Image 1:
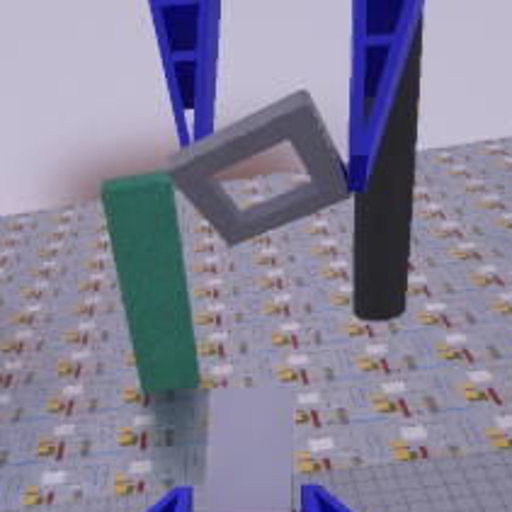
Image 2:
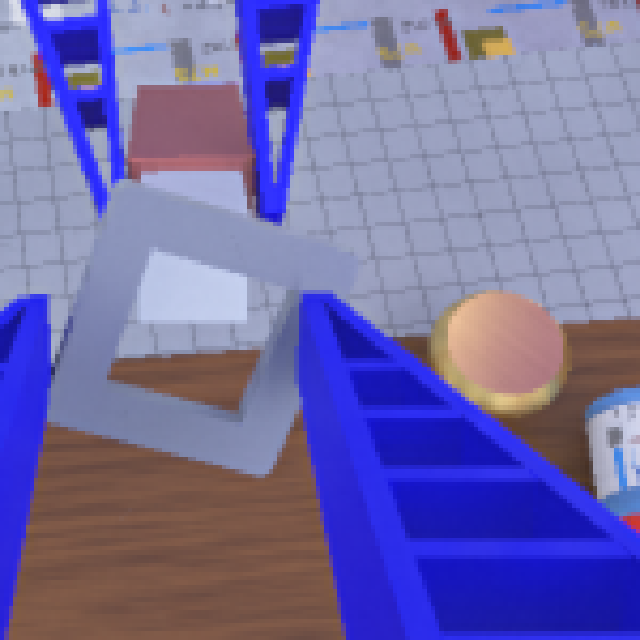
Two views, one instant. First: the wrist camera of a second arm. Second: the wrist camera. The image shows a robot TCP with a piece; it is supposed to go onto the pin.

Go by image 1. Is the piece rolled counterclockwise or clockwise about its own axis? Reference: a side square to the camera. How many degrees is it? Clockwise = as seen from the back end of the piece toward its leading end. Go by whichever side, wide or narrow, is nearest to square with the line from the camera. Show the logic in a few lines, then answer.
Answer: Across its leading end, its midline runs from (200, 213) to (333, 154)
Square to the camera, that would run from (192, 200) to (337, 170)
So it's rolled about 18° clockwise
Answer: 18 deg clockwise
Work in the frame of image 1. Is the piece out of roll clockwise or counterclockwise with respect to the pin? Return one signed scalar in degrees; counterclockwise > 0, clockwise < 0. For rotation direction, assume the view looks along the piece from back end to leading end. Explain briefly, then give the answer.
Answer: Across its leading end, its midline runs from (200, 213) to (333, 154)
Matched to the pin, that would run from (192, 199) to (337, 171)
So it's rolled about 20° clockwise
Answer: -20
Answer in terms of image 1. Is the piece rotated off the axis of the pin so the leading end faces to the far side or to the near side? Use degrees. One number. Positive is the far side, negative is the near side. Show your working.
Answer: Leading end at (263, 185)
10 mm back along its center line: (259, 150)
If it were straight, that would be at (265, 149)
The difference has a component of 0.8 px to the far side
At about 2.74 px/mm, that's 0.8 / 2.74 = 0.3 mm
Its back end leans asin(0.3 / 10) = 2° that way, so its leading end points to the near side
Answer: -2
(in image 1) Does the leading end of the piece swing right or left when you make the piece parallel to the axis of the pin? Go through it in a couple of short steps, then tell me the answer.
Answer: Leading end at (263, 185)
10 mm back along its center line: (259, 150)
If it were straight, that would be at (265, 149)
The difference has a component of 5.6 px left
At about 3.86 px/mm, that's 5.6 / 3.86 = 1.5 mm
Its back end leans asin(1.5 / 10) = 9° that way, so its leading end points right
Answer: left
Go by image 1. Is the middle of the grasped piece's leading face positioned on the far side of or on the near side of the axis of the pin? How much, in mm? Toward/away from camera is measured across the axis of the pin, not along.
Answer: 9.0 mm to the near side
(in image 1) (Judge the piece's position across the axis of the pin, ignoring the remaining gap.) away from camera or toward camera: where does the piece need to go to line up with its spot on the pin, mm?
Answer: away from camera, 9.0 mm
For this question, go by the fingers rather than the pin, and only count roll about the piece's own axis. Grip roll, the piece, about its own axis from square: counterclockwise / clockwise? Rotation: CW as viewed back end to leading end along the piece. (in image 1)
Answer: clockwise
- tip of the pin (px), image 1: (254, 402)
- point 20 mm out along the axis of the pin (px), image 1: (257, 329)
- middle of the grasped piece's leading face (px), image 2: (194, 330)
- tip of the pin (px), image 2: (192, 270)
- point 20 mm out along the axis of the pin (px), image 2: (194, 306)
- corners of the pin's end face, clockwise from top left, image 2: (136, 217), (249, 215), (247, 321), (138, 322)
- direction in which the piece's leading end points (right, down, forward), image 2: [-0.09, -0.48, 0.87]
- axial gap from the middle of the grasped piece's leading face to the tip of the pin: 54.3 mm
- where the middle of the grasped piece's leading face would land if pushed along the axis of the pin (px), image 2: (189, 224)
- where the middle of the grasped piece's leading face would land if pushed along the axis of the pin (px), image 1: (254, 389)
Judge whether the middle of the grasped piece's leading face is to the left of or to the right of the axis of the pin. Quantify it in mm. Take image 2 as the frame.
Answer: 0.2 mm left
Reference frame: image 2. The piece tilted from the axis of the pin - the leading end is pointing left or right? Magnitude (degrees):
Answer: 8 deg left
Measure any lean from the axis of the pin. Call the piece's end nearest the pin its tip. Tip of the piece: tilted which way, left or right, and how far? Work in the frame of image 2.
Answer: 8° to the left
